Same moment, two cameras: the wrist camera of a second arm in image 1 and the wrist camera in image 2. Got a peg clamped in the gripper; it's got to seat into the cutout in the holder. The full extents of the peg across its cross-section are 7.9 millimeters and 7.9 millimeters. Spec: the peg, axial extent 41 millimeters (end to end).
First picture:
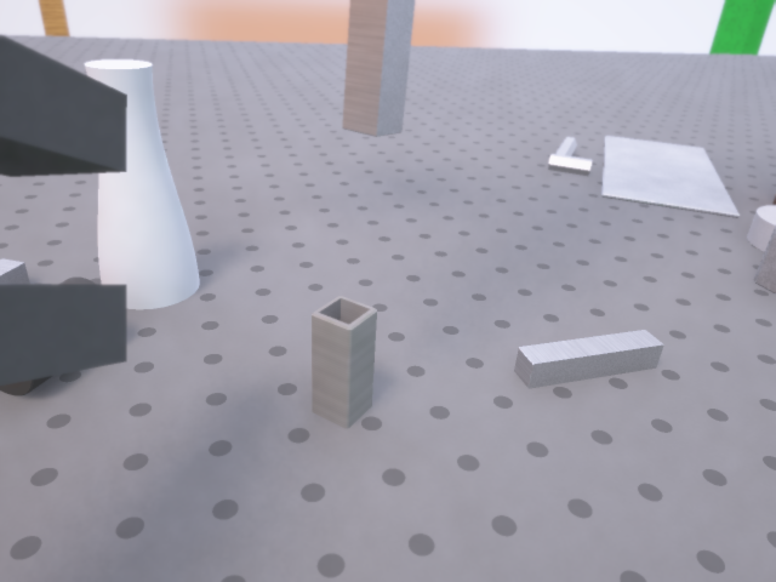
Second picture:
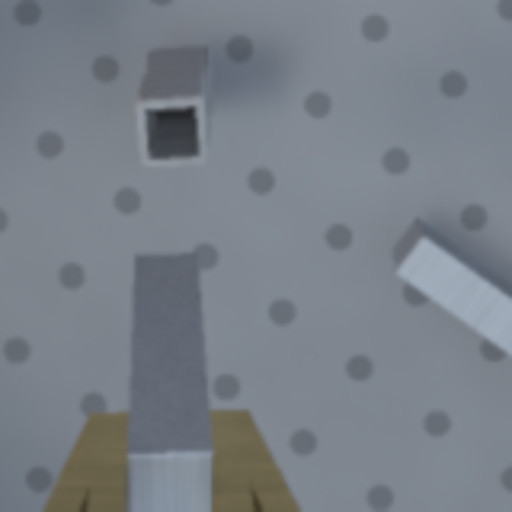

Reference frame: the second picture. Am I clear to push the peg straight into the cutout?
Not yet. Tilt the peg's rear end 4 deg left, pivoting on its tip. Twist it 4 deg counterclockwise, as seen from its rear end. Shift the peg 1.9 mm left and 4.2 mm closer to the camera. Then push it straight in.
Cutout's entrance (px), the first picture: (344, 310)
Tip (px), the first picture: (372, 131)
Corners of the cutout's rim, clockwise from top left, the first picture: (318, 312), (340, 297), (370, 309), (349, 324)
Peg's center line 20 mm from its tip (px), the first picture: (381, 12)
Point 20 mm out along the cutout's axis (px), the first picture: (346, 226)
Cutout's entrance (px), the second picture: (172, 133)
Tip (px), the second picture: (166, 284)
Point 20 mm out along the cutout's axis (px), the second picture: (165, 184)
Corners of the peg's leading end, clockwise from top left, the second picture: (134, 254), (197, 252), (198, 314), (135, 316)
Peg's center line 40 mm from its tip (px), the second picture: (170, 488)
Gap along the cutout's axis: 40.1 mm
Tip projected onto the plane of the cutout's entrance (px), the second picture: (181, 160)
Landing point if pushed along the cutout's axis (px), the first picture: (364, 315)
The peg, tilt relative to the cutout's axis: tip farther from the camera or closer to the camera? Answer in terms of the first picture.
Closer
